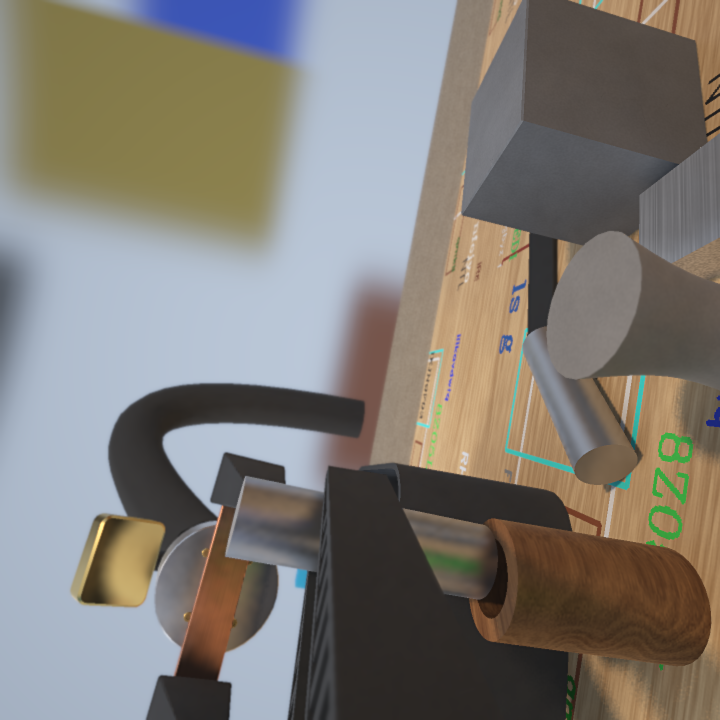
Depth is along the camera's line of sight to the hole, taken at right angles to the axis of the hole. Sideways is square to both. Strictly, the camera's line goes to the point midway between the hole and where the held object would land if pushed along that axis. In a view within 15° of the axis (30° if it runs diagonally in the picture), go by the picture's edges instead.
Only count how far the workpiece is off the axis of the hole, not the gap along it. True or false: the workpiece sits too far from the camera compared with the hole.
True
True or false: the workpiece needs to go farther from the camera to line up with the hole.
False
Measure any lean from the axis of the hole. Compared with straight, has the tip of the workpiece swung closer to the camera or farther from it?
farther
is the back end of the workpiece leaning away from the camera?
no
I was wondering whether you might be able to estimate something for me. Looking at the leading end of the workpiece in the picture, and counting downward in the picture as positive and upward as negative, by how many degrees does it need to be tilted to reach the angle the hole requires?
-2°
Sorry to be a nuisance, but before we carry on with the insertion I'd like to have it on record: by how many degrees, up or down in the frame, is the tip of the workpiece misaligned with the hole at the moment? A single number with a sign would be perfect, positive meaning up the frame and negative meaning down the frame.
-2°
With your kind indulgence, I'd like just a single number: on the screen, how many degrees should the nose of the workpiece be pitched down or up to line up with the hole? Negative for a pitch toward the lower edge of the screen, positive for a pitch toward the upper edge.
+2°
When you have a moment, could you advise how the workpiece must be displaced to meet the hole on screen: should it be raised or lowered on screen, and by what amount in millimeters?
Lowered, 3.7 mm
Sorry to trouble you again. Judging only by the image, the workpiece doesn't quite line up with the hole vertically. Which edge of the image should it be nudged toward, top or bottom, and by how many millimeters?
Bottom, 3.7 mm
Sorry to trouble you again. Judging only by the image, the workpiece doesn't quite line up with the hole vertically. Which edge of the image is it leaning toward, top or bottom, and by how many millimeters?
Top, 3.7 mm
